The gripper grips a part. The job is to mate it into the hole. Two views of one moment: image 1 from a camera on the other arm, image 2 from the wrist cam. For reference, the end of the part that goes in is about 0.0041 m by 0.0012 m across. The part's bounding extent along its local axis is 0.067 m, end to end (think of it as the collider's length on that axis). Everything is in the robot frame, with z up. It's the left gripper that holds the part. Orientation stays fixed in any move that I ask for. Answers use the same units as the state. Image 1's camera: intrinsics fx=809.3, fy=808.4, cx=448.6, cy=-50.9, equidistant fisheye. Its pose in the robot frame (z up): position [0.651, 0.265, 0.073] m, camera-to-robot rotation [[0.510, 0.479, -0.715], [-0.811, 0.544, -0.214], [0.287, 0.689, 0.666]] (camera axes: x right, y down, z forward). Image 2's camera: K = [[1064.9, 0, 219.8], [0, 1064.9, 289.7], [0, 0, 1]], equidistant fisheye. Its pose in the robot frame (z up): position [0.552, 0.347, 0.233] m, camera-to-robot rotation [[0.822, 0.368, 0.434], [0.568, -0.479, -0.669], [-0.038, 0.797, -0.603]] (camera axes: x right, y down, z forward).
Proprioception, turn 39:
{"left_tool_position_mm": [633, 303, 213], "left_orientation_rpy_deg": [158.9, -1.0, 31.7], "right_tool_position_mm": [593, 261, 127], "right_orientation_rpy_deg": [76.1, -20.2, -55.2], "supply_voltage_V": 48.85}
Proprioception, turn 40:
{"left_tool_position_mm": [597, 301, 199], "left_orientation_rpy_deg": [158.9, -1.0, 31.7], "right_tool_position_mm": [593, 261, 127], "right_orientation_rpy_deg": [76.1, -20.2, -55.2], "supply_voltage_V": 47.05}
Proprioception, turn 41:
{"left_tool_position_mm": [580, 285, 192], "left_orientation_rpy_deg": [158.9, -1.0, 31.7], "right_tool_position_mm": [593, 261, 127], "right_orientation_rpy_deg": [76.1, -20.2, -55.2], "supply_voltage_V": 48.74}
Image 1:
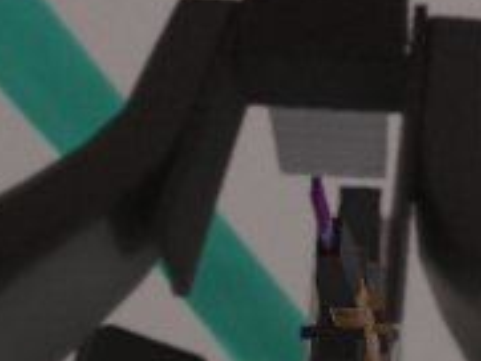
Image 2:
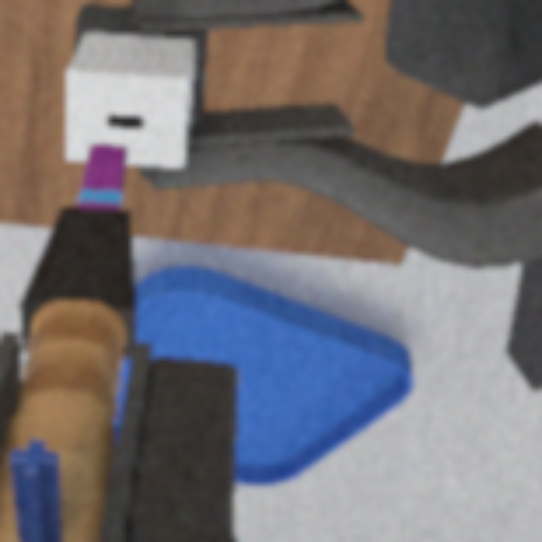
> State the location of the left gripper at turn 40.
[597, 301, 199]

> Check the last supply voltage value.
48.74 V
